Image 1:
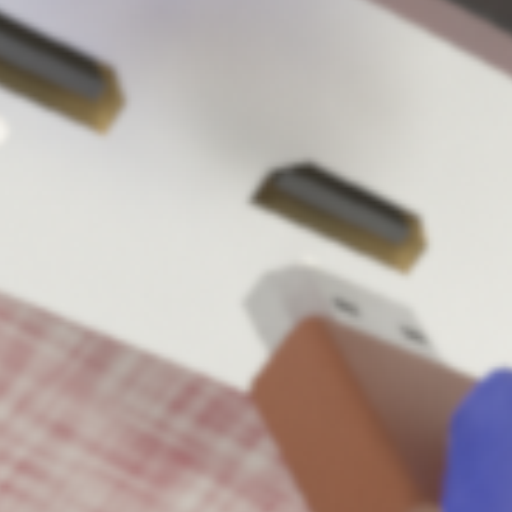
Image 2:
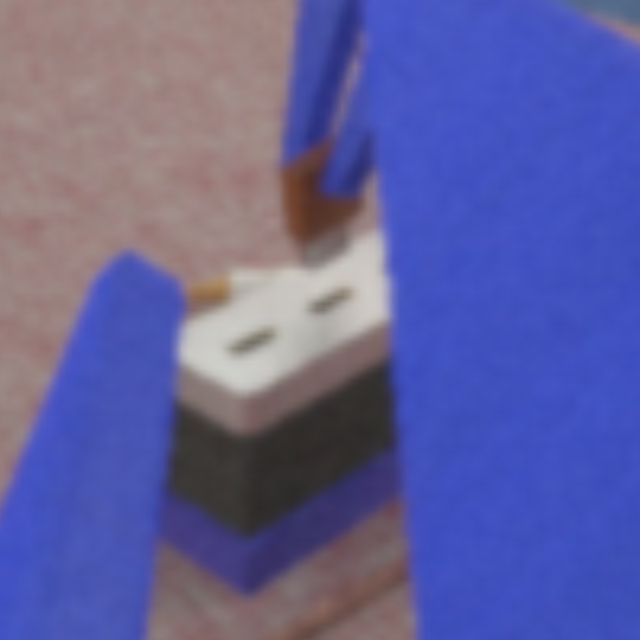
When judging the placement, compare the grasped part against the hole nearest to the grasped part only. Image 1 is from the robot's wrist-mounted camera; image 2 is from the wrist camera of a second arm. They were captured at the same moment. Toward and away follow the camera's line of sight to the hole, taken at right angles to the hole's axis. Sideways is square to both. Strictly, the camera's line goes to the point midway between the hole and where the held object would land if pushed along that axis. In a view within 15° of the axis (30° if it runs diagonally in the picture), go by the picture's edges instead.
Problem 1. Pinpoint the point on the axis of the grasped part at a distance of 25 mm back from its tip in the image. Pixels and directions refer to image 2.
(319, 162)
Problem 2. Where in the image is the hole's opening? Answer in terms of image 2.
(331, 300)
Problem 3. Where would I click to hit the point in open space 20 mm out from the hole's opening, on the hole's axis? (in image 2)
(332, 222)
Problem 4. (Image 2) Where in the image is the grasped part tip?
(329, 258)
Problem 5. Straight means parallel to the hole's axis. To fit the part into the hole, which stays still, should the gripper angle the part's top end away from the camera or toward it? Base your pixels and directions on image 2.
Angle the top end 5 degrees away from the camera.
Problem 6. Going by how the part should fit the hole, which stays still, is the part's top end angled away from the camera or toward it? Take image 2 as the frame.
The top end is angled 5 degrees toward the camera.
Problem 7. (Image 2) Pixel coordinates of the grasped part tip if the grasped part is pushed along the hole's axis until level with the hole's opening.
(328, 293)
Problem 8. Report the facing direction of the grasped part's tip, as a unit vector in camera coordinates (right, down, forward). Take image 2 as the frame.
[0.13, 0.89, 0.45]
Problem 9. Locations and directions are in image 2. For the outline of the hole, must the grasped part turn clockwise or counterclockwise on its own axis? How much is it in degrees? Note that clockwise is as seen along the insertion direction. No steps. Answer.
counterclockwise, 2°
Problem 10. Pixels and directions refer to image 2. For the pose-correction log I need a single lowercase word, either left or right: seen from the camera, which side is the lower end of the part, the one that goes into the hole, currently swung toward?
right
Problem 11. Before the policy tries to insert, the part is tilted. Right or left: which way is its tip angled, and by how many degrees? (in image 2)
Right, 5 degrees
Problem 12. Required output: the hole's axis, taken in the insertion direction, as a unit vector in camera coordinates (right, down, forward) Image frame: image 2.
[0.02, 0.93, 0.38]
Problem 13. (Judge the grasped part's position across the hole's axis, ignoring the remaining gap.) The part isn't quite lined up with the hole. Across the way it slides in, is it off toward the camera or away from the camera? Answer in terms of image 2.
away
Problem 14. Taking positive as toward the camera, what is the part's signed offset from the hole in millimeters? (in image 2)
-3 mm
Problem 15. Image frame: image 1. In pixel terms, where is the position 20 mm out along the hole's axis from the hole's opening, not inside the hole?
(429, 378)
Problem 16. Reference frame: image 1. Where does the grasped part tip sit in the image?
(337, 307)
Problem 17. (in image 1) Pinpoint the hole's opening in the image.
(347, 214)
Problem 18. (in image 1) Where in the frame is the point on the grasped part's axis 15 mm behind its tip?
(421, 452)
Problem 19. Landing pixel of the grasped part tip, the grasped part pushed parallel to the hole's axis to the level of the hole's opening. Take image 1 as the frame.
(303, 233)
